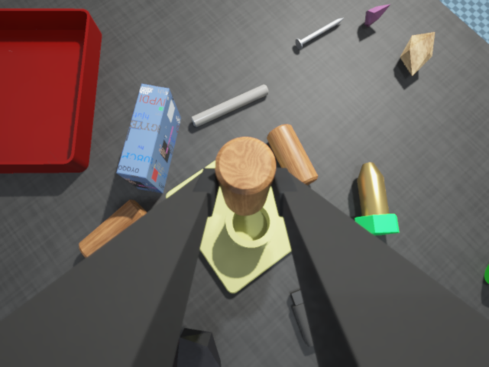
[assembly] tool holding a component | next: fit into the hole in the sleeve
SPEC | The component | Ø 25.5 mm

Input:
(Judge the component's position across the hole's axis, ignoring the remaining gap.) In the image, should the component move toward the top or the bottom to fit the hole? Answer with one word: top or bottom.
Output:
bottom
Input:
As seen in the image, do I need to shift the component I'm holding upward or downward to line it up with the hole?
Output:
downward
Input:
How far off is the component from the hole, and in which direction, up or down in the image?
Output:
7.3 mm up
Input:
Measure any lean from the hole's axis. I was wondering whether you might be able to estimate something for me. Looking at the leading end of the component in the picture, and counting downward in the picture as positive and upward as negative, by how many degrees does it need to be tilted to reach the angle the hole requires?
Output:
-2°
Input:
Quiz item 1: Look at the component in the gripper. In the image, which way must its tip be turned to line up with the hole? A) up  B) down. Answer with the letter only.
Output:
A
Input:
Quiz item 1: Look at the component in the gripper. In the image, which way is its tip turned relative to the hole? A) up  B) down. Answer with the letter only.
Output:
B
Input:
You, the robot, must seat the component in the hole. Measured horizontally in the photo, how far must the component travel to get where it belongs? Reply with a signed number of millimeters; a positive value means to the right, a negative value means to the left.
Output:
+6.3 mm
